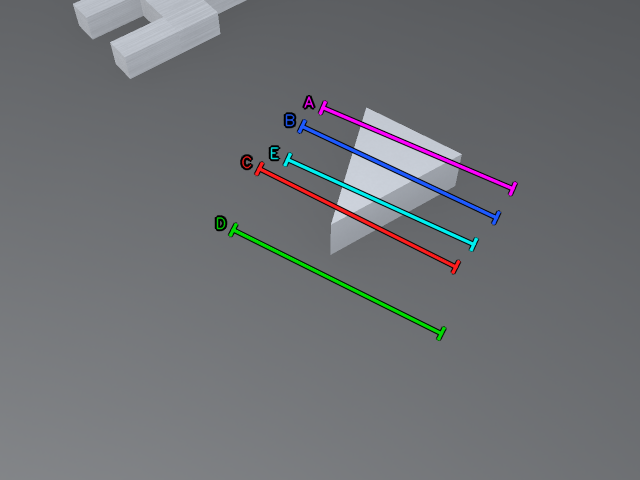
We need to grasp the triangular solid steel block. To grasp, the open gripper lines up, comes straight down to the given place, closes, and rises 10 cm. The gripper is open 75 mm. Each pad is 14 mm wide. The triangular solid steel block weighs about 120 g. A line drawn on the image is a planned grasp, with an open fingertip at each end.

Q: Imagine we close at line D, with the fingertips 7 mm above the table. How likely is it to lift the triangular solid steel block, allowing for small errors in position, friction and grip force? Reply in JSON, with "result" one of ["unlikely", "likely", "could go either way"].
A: {"result": "unlikely"}
